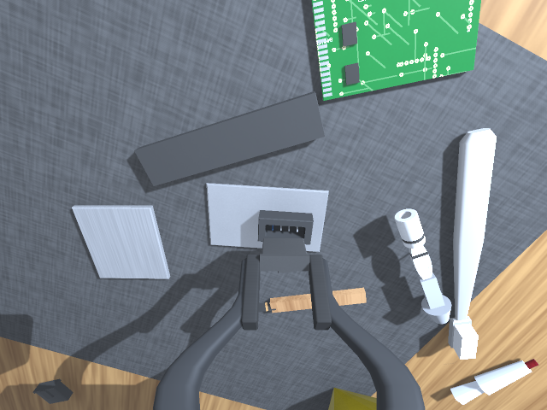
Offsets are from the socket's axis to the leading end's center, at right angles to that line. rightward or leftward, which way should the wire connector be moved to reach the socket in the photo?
rightward
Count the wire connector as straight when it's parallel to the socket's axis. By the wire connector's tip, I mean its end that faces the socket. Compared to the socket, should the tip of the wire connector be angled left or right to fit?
Right.
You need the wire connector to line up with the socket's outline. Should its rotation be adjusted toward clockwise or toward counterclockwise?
It should be adjusted toward clockwise.
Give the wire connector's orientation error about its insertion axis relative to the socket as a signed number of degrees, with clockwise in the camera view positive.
-3.1°
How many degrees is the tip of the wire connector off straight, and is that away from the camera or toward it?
8.5°, away from the camera
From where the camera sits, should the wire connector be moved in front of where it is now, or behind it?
in front
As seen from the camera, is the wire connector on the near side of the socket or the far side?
far
